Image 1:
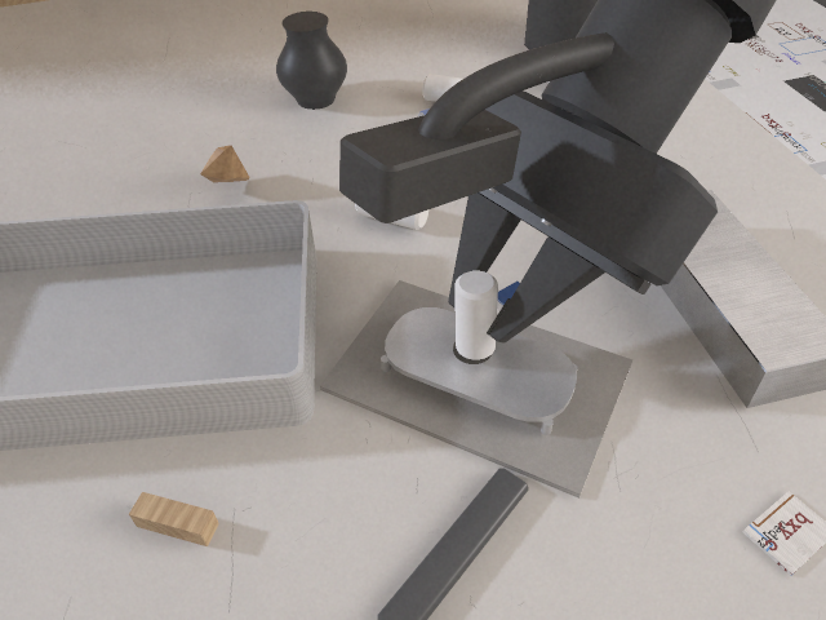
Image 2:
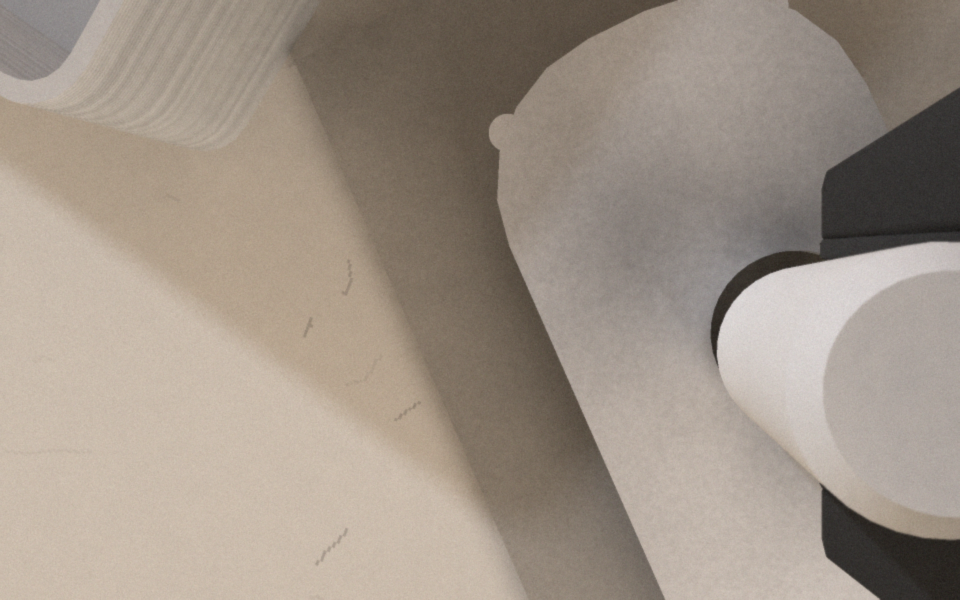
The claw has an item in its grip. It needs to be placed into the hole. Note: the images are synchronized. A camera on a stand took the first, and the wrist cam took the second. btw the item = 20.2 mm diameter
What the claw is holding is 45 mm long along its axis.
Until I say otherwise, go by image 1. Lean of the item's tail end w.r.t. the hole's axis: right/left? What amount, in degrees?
left, 2 deg
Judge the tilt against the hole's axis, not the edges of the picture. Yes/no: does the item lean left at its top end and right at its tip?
yes
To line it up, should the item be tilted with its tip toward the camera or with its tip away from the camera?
Tilt it 2° with its tip away from the camera.
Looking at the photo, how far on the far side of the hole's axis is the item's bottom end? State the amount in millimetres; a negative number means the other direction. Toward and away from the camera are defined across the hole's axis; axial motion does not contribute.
-1.3
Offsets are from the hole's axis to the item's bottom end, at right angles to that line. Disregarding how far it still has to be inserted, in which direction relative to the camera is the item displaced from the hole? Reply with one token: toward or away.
toward
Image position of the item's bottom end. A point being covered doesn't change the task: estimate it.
(475, 347)
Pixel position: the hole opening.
(472, 348)
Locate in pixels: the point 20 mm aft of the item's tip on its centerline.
(475, 319)
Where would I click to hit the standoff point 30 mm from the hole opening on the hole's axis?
(474, 308)
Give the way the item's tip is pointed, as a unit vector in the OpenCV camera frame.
[0.05, 0.71, 0.70]
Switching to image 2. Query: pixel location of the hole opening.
(796, 333)
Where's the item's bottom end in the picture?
(801, 351)
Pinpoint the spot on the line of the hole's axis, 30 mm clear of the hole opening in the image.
(870, 361)
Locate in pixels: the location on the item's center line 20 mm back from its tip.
(847, 363)
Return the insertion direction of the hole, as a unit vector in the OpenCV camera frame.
[0.17, -0.04, 0.98]
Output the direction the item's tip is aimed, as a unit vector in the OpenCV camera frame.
[0.17, 0.00, 0.98]
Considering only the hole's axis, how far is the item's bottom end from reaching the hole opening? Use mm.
2.7 mm
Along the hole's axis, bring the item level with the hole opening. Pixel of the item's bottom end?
(797, 348)
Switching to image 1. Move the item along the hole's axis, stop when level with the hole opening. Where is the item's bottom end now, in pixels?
(475, 351)
